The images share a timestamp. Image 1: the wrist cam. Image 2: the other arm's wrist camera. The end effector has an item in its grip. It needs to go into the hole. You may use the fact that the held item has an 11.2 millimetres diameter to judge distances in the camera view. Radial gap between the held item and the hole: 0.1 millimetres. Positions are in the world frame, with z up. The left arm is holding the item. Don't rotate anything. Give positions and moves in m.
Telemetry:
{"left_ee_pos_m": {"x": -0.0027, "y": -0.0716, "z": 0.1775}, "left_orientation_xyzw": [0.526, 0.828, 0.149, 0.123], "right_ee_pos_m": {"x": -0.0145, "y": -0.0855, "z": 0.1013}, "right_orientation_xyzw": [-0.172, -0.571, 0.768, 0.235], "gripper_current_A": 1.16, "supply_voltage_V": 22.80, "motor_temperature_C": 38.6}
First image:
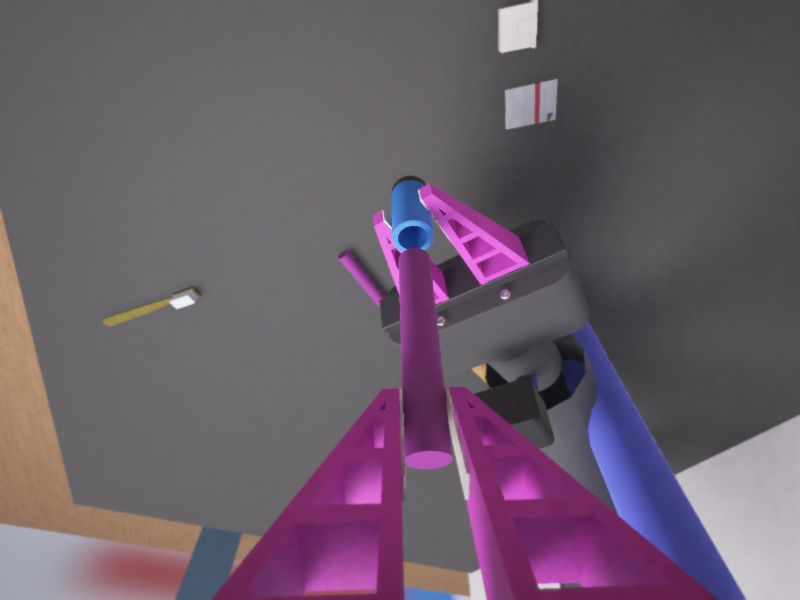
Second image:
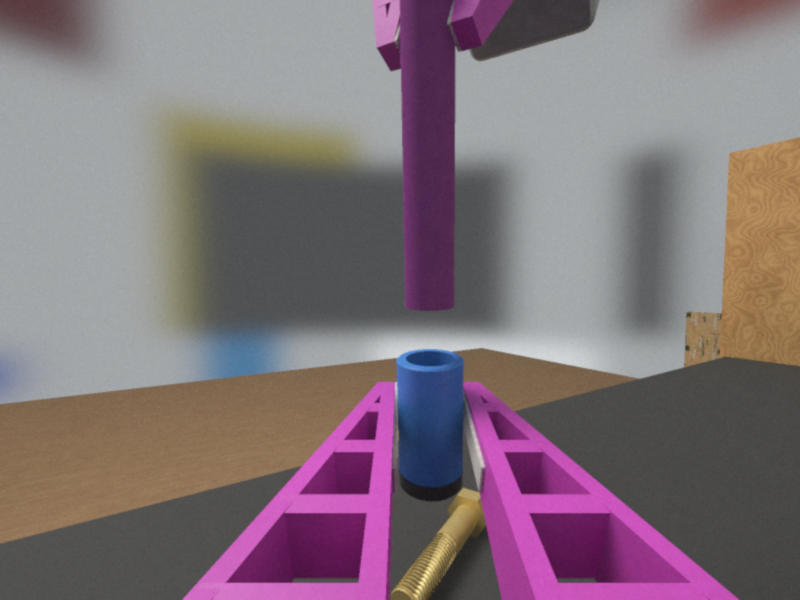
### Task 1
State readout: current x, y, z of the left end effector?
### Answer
{"x": -0.0027, "y": -0.0716, "z": 0.1775}
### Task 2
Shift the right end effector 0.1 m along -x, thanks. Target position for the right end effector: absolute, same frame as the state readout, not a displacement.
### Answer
{"x": -0.1145, "y": -0.0855, "z": 0.1013}
